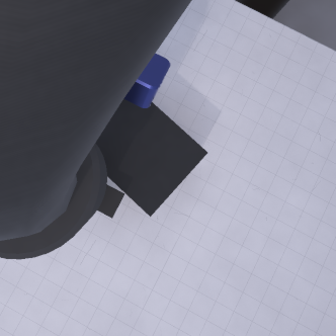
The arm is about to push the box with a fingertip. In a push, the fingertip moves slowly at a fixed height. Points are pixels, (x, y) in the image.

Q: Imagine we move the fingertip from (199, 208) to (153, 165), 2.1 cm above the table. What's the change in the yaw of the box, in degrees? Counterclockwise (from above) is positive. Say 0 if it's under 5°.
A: 0
